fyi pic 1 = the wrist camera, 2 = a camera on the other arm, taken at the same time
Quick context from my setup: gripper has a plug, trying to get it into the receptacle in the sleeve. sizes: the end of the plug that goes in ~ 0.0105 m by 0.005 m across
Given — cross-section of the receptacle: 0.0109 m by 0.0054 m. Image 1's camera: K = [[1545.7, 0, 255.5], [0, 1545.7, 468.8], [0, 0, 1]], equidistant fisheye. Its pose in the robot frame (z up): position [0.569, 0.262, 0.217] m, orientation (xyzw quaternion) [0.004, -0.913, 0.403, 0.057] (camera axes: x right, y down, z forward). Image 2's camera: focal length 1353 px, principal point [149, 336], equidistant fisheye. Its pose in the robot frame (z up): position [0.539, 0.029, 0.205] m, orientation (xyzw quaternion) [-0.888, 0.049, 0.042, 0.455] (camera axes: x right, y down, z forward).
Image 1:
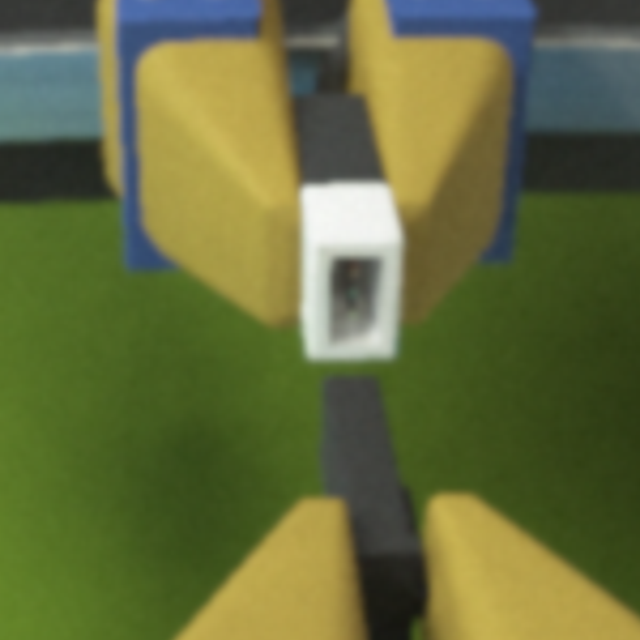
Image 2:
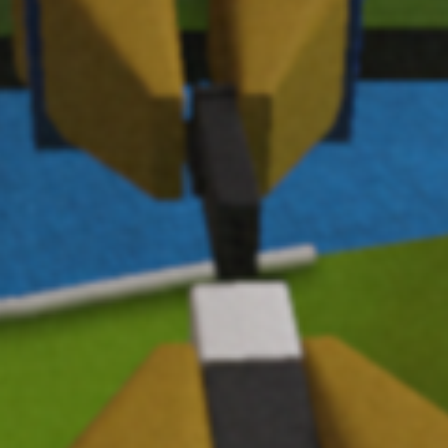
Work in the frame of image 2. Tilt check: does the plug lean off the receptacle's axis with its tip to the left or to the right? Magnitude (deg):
right, 1 deg
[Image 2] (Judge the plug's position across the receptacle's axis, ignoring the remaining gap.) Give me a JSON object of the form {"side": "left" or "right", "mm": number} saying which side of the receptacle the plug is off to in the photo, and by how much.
{"side": "right", "mm": 2.1}
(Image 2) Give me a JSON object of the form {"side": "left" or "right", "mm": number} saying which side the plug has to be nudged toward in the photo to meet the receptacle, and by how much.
{"side": "left", "mm": 2.1}
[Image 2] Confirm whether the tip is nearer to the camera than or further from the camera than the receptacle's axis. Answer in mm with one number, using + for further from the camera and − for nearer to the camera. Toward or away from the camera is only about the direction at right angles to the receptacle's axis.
1.6
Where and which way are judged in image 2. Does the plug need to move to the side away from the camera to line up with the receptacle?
No
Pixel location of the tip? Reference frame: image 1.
[348, 420]
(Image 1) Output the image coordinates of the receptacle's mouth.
[354, 301]
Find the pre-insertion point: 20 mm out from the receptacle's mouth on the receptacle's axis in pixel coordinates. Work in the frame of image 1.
[376, 419]
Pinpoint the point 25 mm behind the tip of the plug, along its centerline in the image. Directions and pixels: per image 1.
[382, 608]
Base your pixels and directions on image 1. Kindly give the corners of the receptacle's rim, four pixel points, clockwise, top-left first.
[329, 255], [383, 254], [378, 345], [327, 346]
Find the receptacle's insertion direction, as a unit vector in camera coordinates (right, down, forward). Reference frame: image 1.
[-0.05, -0.62, 0.78]
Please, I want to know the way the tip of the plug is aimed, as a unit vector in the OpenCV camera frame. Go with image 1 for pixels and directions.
[-0.06, -0.62, 0.78]
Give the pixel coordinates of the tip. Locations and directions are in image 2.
[238, 242]
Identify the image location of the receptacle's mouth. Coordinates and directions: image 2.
[235, 341]
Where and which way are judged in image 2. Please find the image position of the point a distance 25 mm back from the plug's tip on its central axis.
[212, 127]
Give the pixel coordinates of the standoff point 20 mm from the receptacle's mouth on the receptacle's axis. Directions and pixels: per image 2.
[215, 225]
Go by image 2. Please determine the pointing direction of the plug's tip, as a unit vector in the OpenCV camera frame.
[0.08, 0.63, -0.77]
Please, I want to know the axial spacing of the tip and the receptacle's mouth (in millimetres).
18.3 mm
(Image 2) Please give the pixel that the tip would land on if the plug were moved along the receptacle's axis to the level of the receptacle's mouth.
[258, 350]
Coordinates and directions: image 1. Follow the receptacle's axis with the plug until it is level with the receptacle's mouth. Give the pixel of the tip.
[331, 312]
